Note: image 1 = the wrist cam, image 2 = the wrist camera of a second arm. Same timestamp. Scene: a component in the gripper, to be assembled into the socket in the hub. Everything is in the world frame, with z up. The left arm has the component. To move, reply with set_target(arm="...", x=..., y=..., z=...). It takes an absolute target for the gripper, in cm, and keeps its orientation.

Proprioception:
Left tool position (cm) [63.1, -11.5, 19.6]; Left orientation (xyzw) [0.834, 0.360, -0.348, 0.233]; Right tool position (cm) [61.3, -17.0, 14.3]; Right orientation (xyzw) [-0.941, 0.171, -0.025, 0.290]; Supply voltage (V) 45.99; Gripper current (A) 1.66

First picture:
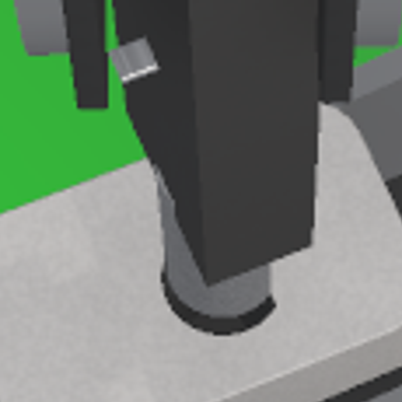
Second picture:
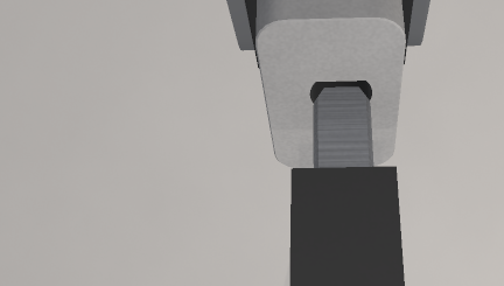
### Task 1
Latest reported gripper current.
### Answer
1.66 A
